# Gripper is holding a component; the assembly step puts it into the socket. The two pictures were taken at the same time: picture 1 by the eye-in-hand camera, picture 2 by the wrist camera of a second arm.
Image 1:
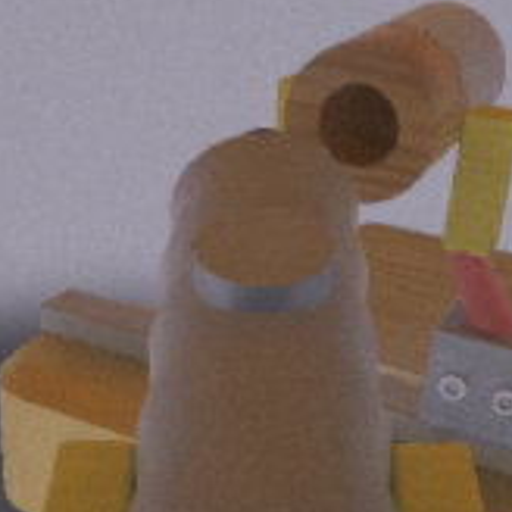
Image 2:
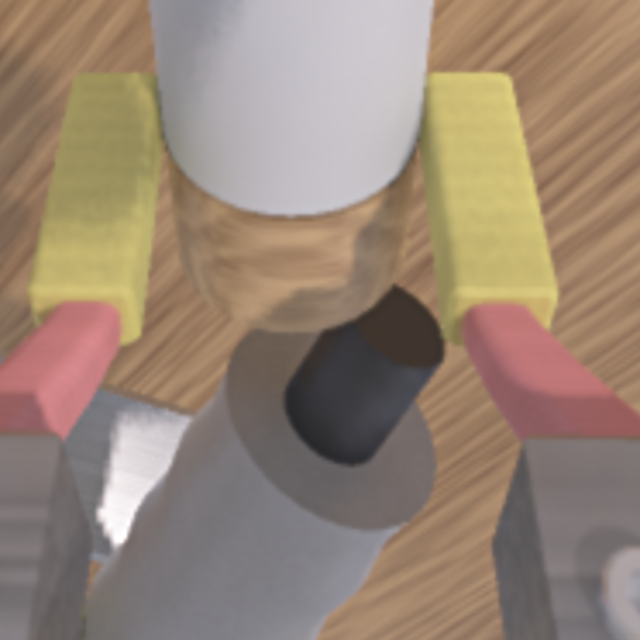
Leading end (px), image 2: (397, 322)
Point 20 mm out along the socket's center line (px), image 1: (295, 168)
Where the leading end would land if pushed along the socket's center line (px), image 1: (287, 148)
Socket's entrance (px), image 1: (357, 126)
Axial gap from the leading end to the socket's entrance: 7.3 mm
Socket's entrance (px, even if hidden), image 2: (291, 229)
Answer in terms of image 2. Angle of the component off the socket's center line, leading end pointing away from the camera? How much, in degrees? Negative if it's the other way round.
14.2
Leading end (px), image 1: (264, 162)
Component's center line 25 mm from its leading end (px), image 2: (281, 488)
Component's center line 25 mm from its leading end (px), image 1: (263, 275)
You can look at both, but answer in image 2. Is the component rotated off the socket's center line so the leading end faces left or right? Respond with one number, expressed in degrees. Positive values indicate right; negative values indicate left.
24.5
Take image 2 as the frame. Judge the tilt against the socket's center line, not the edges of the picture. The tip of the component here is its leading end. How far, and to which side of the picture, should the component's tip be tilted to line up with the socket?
24.5° to the left
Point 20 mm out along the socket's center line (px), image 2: (291, 352)
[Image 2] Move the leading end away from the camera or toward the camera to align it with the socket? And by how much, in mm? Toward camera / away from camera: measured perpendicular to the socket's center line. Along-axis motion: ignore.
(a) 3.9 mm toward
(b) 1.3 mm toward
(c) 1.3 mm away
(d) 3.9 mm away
d
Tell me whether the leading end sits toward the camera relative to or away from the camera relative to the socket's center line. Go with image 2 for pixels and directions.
Toward
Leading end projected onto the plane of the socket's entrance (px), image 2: (402, 274)
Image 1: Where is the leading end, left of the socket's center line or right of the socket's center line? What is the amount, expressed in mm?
Left, 10.0 mm
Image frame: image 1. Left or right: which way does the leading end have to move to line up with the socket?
Right
